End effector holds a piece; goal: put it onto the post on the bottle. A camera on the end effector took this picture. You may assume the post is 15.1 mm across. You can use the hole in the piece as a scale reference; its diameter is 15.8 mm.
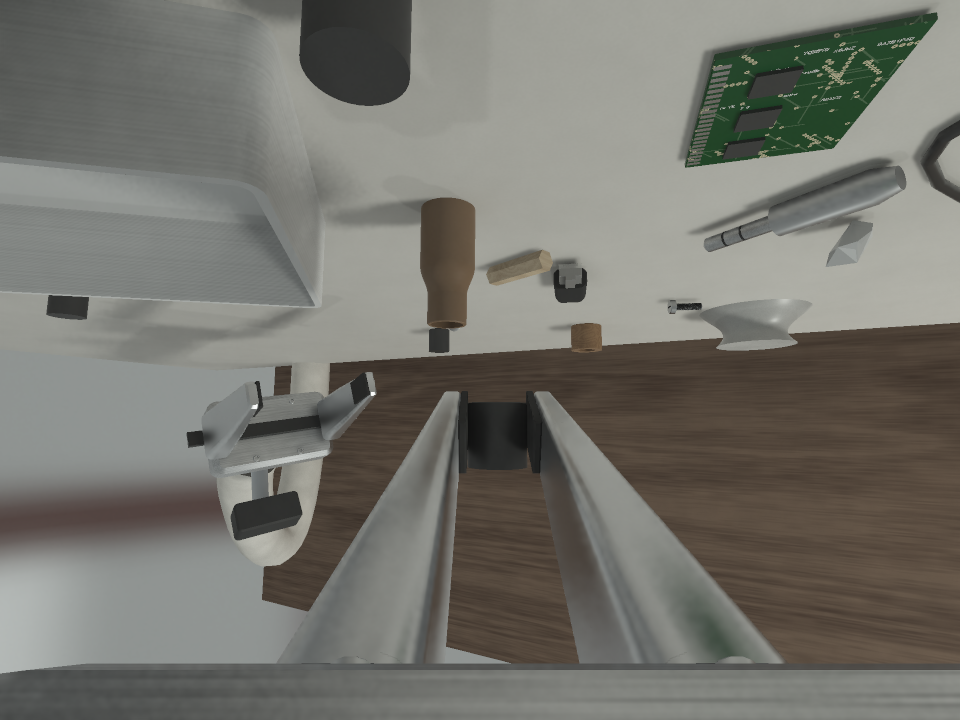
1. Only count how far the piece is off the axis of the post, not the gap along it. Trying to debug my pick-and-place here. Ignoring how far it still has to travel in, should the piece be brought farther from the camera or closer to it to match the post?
Farther
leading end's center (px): (497, 402)
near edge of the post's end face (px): (445, 320)
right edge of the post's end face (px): (466, 325)
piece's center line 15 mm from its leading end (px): (497, 449)
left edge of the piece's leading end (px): (468, 402)
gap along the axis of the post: 30 mm
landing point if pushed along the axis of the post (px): (497, 310)
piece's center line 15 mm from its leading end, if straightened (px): (497, 449)
